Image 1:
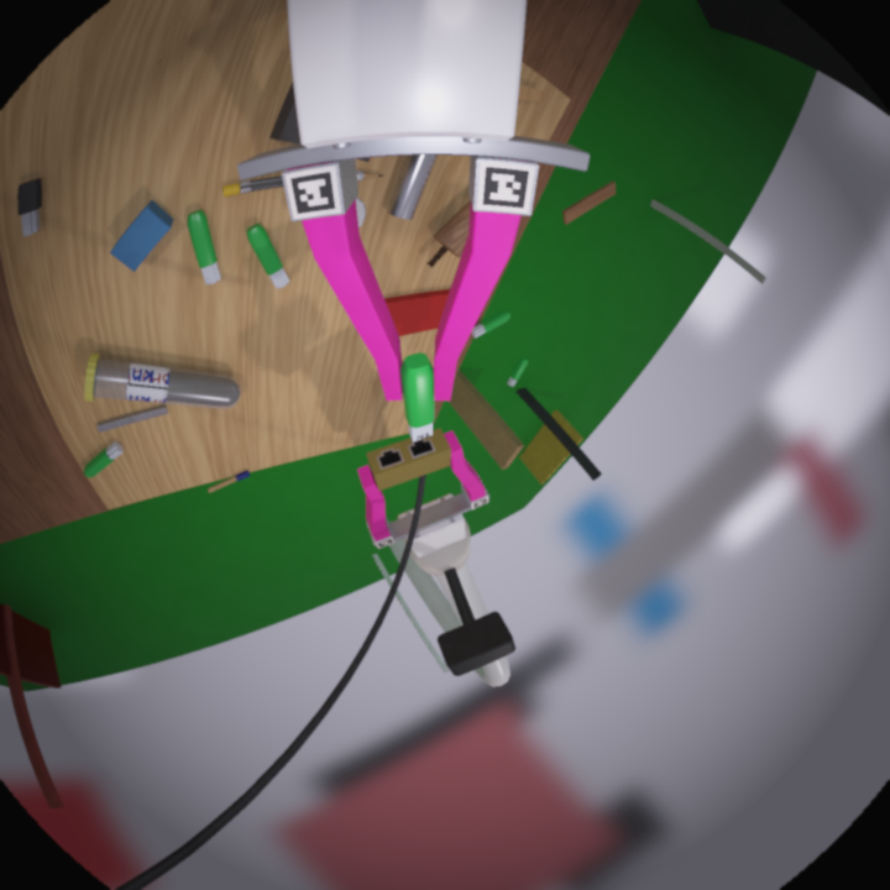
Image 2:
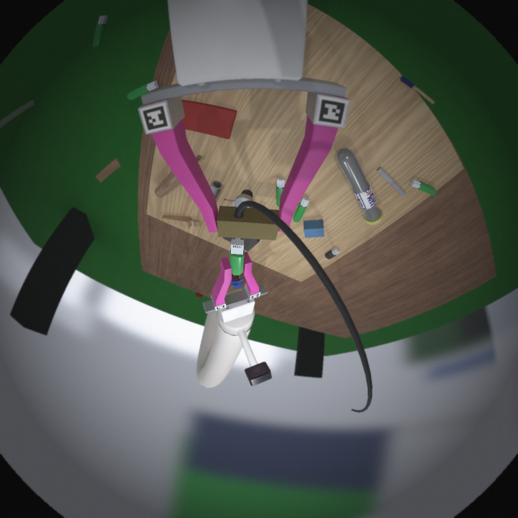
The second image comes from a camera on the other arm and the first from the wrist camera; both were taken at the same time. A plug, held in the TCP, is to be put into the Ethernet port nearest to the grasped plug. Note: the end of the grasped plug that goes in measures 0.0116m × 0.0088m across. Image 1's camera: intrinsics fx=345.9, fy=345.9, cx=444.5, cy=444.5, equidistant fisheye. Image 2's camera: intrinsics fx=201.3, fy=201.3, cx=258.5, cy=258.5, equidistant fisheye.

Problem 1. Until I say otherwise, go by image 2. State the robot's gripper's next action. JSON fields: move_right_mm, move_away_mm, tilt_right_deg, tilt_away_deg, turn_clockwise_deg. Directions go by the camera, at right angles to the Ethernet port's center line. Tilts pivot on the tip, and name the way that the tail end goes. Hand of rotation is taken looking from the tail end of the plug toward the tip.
{"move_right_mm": 0.1, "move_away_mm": 0.0, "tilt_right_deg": 0, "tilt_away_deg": 0, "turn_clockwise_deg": 0}
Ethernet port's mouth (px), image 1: x=421, y=448
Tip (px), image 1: x=420, y=434
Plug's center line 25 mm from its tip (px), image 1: x=419, y=405
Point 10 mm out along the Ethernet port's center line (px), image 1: x=420, y=439
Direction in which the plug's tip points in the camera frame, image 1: [-0.02, 0.54, 0.84]
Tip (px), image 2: x=237, y=242
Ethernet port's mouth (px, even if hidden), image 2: x=238, y=231
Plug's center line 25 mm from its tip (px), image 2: x=237, y=257
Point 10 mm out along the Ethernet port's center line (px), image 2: x=237, y=238
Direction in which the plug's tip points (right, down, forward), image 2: [0.11, -0.54, -0.84]
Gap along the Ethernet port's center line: 15.1 mm
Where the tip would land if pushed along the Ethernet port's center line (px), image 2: x=238, y=231
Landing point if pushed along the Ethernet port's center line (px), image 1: x=421, y=448
